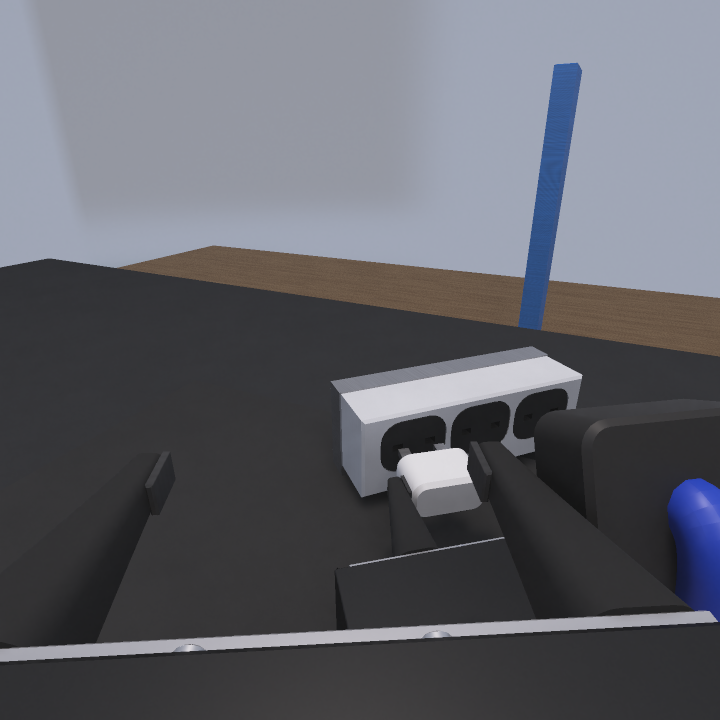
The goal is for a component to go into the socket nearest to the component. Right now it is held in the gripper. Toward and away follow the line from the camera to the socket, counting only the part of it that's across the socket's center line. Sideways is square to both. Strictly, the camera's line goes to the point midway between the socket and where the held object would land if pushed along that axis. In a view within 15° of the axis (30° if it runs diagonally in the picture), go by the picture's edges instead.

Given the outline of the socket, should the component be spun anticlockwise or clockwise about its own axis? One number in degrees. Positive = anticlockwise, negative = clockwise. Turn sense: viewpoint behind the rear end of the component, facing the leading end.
0

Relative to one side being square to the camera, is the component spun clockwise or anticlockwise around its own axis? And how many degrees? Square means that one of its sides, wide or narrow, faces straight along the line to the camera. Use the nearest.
28 degrees clockwise

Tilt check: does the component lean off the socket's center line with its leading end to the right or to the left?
Right

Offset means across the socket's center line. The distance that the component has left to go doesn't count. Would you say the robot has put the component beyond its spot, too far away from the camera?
No

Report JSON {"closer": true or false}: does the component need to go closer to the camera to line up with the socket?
{"closer": false}
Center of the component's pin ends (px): (420, 448)
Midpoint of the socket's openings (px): (414, 444)
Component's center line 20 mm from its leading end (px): (432, 468)
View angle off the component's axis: 40 degrees
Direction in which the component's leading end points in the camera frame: [-0.22, -0.39, 0.89]
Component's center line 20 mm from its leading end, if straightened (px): (437, 467)
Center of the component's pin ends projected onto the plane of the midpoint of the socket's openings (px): (414, 441)
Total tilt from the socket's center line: 9 degrees
